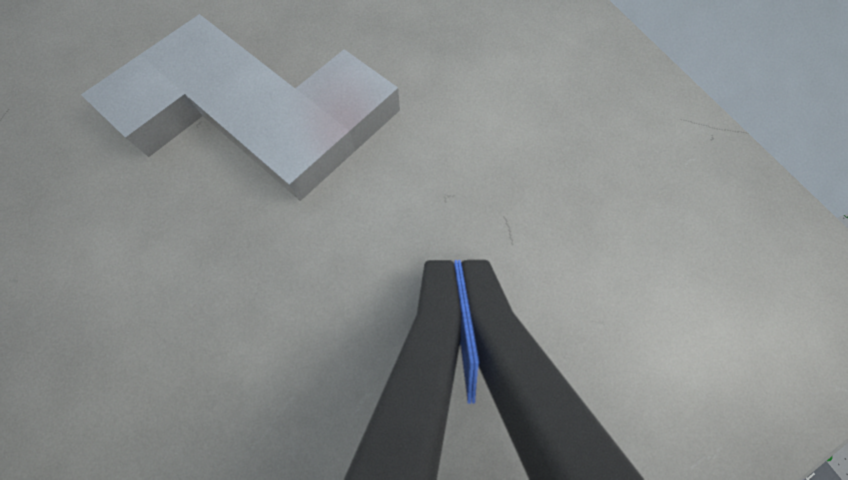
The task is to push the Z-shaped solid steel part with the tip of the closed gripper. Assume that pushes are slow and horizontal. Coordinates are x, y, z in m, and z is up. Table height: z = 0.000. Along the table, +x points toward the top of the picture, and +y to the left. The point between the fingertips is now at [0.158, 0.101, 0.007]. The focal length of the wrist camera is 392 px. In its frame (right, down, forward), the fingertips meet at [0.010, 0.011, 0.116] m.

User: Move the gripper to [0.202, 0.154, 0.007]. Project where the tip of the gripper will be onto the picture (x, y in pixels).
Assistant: [296, 147]

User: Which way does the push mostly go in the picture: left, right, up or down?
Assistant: left

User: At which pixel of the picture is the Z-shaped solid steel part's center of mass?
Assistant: [247, 102]

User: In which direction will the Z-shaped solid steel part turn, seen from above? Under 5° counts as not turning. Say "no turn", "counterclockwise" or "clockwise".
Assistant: no turn
